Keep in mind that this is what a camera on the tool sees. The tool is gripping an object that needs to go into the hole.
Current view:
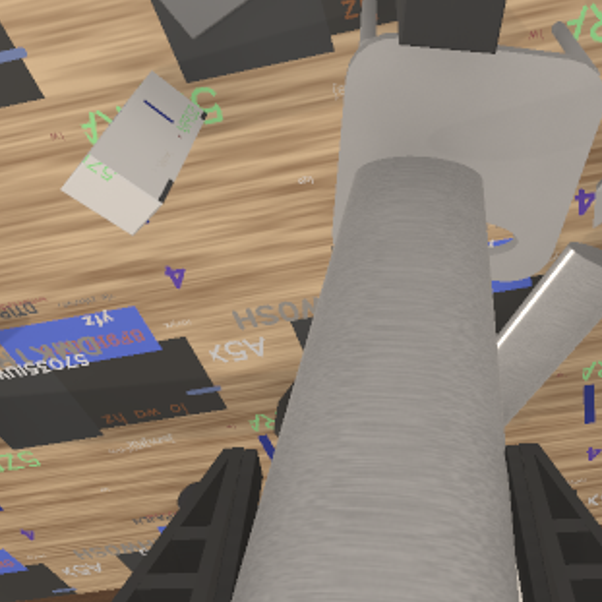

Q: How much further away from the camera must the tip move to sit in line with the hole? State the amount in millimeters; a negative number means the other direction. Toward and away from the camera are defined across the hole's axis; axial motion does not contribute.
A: +33.6

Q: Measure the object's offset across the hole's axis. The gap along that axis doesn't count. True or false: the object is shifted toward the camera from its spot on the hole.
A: True

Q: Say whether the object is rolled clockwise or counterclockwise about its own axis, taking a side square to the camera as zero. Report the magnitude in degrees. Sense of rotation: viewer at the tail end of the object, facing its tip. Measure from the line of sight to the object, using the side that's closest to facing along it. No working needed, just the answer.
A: 3° counterclockwise

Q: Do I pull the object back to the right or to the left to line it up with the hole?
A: right

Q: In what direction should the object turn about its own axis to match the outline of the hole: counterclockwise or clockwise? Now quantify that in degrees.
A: 7° clockwise

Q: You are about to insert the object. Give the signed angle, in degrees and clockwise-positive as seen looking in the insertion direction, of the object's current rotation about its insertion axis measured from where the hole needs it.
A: -7°

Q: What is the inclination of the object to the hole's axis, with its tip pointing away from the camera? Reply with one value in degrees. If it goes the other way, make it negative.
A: +5

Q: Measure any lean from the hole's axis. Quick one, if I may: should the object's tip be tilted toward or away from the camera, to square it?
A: Toward

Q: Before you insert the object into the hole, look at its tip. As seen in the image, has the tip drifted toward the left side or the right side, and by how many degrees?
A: The right side, 5 degrees

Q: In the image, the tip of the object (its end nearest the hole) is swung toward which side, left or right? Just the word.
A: right

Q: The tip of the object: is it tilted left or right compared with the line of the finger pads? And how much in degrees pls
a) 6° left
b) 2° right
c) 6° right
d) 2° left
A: c

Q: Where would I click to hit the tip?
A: (418, 179)

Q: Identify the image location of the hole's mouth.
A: (463, 238)

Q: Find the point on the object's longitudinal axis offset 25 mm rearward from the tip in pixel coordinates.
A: (414, 222)

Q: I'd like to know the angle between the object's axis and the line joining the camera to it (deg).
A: 27

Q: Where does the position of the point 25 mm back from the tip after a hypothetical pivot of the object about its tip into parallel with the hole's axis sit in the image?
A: (423, 228)
